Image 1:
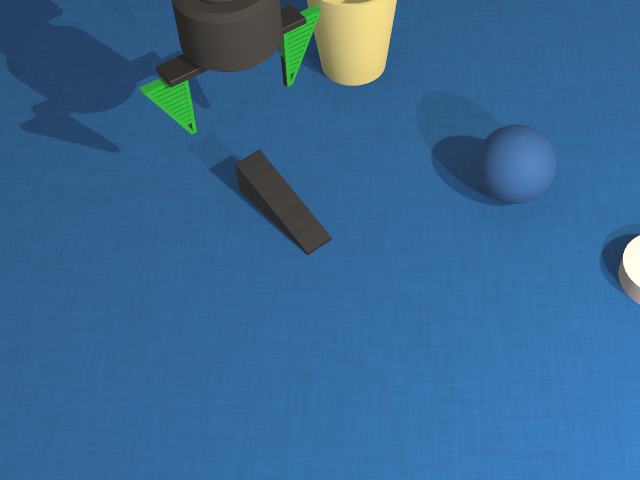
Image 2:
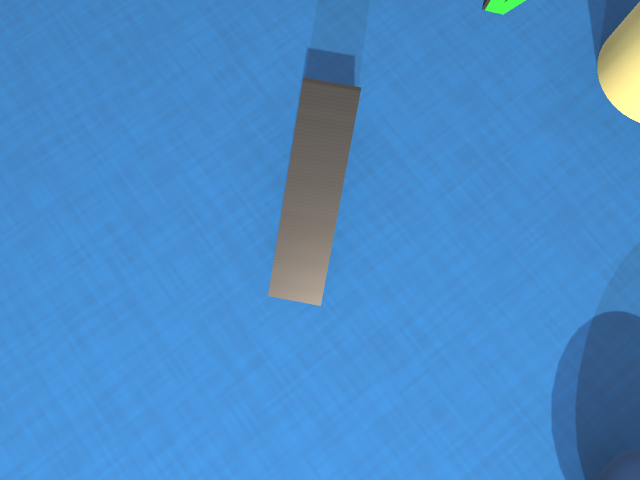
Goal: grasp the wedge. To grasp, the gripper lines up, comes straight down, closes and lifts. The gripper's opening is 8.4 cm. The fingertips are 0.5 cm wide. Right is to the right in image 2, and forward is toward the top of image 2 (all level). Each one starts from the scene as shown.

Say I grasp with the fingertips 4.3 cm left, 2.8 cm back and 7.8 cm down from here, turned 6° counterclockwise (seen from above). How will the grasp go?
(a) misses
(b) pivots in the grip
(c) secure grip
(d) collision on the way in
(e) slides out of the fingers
d

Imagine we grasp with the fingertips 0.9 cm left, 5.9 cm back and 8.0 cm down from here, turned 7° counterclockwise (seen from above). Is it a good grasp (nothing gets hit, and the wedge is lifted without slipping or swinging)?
No.

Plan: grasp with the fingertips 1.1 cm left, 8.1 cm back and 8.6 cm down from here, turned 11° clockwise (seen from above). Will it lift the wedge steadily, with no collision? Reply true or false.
false

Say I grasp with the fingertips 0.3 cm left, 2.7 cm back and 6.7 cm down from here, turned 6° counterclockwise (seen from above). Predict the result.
The fingers miss it, and close on air.

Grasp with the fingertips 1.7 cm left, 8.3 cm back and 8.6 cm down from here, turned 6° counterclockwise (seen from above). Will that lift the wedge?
No
